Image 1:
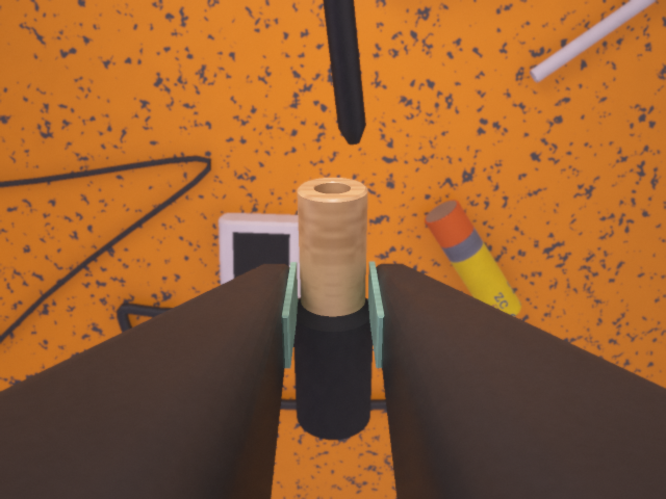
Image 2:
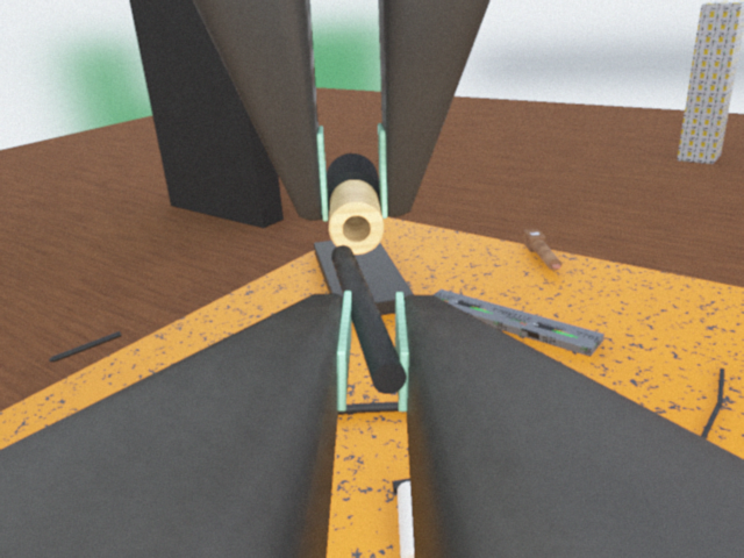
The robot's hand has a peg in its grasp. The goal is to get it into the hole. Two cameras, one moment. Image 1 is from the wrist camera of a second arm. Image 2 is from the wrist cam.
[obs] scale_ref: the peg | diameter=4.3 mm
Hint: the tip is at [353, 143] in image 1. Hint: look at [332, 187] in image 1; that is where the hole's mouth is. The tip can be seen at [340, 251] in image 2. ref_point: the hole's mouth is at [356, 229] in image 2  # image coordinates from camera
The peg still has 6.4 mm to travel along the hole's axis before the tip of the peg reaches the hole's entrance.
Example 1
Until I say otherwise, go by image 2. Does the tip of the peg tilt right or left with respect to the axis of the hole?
Left
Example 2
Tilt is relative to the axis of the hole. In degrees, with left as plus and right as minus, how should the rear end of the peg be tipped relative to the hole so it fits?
+7°
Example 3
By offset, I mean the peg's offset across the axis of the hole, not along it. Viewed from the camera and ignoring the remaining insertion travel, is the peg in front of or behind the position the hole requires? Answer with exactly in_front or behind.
behind
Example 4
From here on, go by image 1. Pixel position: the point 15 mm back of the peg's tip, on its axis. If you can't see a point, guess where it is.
[342, 40]
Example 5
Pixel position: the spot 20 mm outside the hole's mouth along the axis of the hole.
[331, 52]
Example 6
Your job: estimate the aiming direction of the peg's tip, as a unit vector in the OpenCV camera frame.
[0.12, 0.90, 0.42]
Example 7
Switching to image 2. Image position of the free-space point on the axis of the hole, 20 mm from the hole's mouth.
[359, 263]
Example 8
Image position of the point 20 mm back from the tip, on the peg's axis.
[355, 290]
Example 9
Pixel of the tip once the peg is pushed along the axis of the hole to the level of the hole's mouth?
[340, 240]
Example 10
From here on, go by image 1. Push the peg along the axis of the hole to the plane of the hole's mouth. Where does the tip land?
[353, 182]
